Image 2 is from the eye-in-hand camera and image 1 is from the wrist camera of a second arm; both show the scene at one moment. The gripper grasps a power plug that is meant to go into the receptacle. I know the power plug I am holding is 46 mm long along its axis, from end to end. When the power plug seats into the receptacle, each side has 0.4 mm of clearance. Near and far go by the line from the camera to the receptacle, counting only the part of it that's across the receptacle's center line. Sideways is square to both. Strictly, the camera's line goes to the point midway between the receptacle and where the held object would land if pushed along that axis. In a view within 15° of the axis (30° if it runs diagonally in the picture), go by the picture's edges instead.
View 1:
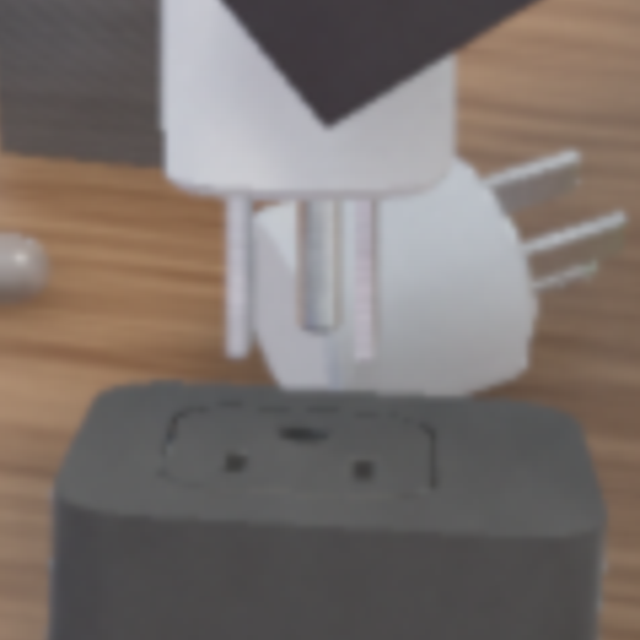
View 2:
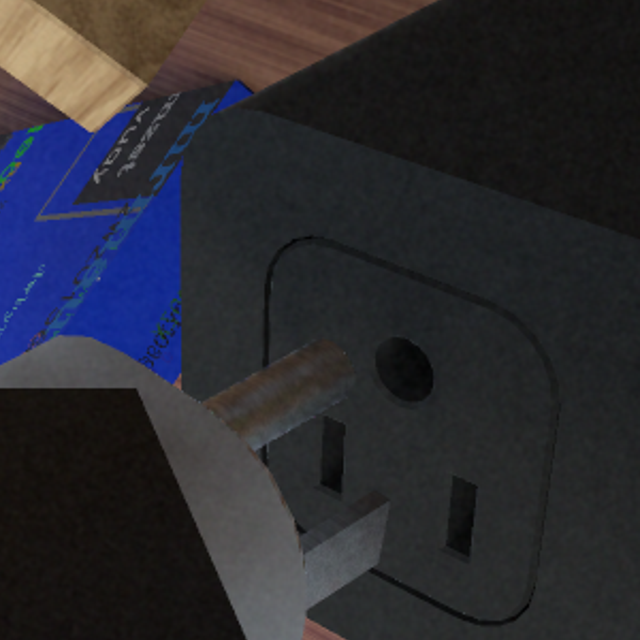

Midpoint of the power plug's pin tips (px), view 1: [311, 341]
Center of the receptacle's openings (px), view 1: [300, 449]
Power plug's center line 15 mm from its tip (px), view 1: [311, 196]
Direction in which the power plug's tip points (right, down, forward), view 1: [0.00, 0.99, 0.11]
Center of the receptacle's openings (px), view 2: [396, 434]
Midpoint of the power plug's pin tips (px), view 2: [324, 429]
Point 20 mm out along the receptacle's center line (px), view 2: [227, 550]
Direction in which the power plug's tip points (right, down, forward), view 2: [0.78, -0.43, 0.46]
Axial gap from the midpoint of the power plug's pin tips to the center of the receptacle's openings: 10 mm
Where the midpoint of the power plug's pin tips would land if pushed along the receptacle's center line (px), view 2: [404, 376]
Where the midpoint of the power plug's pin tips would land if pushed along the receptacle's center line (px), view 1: [306, 433]
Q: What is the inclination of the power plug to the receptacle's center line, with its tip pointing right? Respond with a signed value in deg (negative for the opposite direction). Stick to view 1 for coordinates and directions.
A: +3
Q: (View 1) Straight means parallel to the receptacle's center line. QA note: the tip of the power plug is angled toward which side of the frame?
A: Right
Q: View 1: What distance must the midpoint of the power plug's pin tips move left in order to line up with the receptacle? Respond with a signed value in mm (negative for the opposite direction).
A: 0
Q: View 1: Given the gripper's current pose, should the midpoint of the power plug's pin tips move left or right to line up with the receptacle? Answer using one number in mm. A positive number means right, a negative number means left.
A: 0
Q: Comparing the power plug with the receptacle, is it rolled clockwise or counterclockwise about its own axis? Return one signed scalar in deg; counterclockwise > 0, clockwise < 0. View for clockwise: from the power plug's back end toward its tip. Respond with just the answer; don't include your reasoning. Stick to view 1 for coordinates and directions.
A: -6
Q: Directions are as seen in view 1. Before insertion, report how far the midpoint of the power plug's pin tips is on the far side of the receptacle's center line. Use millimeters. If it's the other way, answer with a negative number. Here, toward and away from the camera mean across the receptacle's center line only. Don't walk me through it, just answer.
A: +6
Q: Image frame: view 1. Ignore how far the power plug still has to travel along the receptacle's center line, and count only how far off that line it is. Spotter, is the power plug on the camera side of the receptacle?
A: No
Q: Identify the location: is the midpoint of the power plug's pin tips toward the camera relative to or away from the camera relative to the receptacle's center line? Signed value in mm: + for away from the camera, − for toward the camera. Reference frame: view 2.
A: -4
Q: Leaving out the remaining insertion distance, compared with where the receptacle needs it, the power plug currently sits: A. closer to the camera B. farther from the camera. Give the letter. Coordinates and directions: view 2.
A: A
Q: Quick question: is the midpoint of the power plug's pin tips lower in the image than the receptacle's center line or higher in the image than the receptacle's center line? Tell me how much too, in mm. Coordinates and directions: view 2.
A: Higher, 3 mm
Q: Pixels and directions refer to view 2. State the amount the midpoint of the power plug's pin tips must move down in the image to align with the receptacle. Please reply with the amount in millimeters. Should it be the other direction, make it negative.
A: +3
